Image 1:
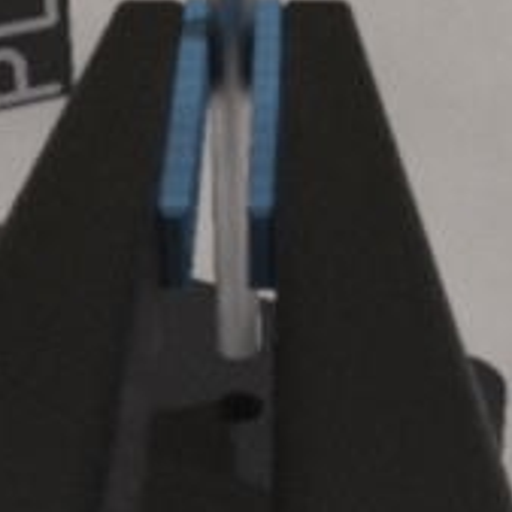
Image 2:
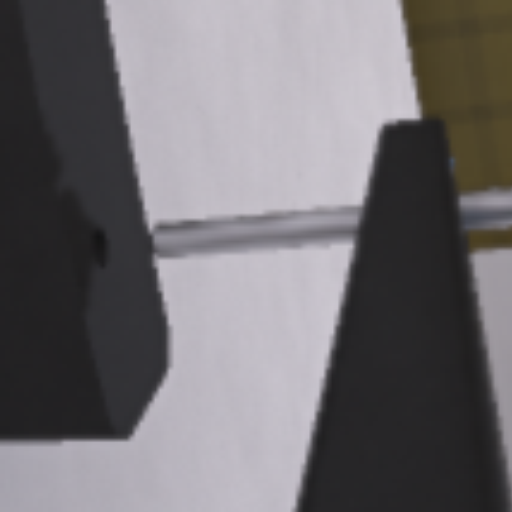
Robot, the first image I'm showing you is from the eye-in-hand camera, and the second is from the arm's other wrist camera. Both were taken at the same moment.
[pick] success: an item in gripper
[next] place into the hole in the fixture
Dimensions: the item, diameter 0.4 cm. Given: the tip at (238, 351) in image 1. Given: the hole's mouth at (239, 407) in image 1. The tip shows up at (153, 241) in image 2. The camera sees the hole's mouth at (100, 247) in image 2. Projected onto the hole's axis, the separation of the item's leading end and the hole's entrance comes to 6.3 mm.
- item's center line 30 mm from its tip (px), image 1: (232, 62)
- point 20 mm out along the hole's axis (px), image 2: (273, 233)
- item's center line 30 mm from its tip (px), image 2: (421, 217)
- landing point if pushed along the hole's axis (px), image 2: (101, 245)
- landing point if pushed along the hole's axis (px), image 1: (239, 405)
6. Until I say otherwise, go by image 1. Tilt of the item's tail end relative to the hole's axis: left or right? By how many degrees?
0°
